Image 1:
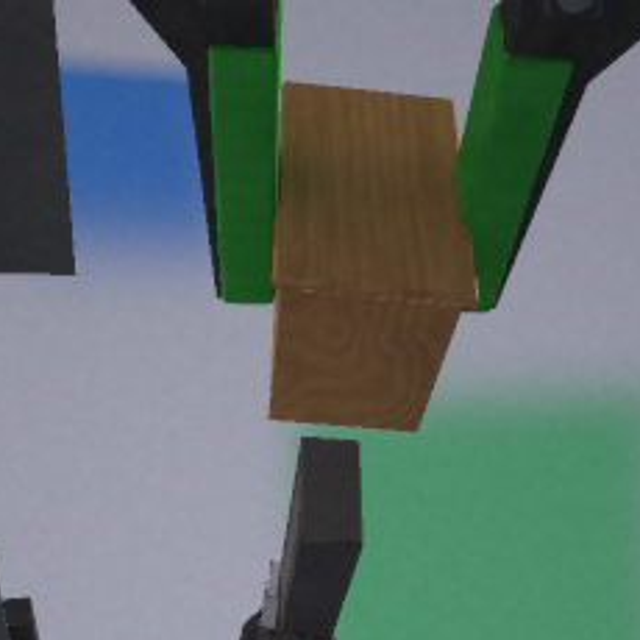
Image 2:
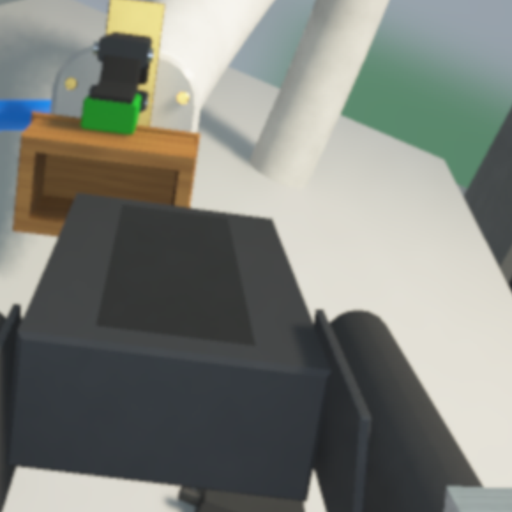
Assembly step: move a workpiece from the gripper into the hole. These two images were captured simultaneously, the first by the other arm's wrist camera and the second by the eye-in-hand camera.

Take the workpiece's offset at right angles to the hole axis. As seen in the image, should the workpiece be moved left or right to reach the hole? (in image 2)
Left
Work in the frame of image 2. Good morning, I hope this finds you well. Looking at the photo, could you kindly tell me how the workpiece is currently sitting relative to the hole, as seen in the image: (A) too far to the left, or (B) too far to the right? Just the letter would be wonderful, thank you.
B
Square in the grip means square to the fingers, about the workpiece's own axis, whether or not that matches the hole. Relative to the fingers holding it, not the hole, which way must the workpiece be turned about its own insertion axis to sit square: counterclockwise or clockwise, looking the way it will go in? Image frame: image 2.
Counterclockwise
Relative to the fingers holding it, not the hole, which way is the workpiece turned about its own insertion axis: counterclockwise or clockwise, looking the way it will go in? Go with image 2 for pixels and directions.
Clockwise
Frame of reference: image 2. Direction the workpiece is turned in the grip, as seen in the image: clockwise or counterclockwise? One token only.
clockwise
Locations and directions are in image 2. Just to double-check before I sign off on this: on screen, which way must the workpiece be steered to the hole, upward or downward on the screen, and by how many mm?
Downward, 6 mm
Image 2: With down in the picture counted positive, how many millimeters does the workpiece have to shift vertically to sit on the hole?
6 mm
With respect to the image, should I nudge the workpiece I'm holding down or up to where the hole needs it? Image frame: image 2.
down
